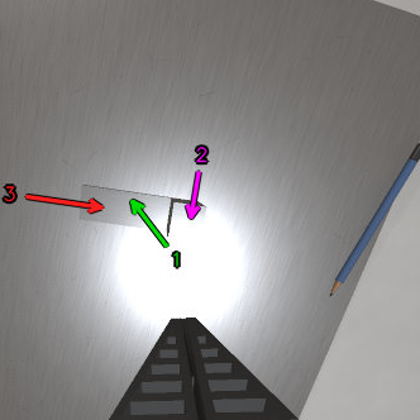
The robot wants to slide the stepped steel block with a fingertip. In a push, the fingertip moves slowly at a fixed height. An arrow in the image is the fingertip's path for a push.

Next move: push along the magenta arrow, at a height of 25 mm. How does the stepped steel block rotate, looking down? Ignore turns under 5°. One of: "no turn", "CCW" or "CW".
CW

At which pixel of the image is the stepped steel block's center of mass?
(161, 215)

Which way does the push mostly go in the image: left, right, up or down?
down
